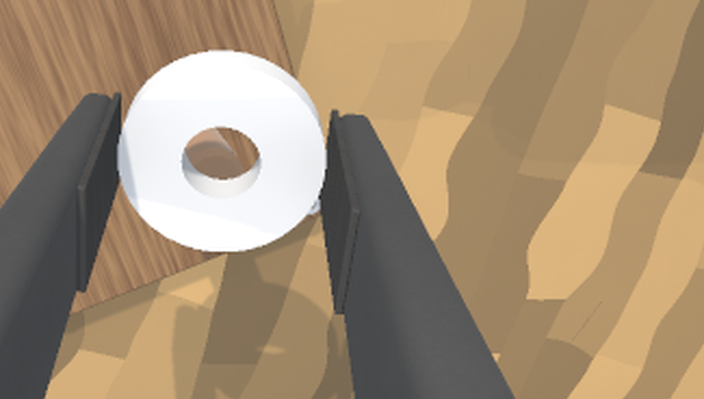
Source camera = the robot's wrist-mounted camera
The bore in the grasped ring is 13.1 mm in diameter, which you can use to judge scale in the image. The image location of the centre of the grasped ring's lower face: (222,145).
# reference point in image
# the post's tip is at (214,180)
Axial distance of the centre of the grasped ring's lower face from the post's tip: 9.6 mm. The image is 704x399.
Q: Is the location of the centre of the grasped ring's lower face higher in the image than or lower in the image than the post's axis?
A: Higher
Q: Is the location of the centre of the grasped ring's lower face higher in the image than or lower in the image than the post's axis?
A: Higher
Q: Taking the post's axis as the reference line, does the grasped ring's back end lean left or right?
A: Left
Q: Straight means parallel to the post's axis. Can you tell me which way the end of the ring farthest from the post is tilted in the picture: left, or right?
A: Left
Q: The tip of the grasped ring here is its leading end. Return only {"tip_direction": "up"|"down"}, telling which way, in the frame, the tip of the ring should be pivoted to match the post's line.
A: {"tip_direction": "down"}
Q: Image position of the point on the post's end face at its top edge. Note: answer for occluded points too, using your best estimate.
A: (214,156)
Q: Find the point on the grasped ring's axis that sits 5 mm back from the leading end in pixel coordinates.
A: (221,158)
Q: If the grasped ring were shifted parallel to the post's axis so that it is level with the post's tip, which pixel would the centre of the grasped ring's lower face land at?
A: (210,128)
